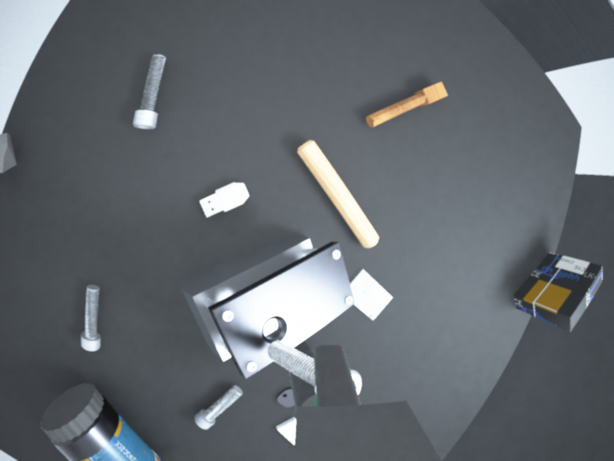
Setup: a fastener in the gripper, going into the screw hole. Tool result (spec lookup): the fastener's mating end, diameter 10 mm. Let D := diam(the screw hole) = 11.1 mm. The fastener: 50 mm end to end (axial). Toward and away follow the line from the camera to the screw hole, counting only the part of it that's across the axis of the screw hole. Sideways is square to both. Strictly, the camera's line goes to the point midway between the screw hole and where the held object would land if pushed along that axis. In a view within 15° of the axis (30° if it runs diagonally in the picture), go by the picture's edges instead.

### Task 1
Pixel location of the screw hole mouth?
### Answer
[275, 330]
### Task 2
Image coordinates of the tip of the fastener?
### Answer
[275, 350]
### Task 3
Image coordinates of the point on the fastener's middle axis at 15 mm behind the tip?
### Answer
[293, 360]
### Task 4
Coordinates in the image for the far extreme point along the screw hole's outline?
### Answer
[282, 334]
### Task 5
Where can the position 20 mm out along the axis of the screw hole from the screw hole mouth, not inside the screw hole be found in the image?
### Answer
[298, 341]
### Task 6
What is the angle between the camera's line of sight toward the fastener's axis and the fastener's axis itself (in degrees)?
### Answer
38 degrees
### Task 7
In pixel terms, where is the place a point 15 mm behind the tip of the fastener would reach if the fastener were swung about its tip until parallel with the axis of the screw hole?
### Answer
[293, 360]
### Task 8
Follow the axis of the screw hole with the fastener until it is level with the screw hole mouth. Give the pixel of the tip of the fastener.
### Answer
[268, 345]
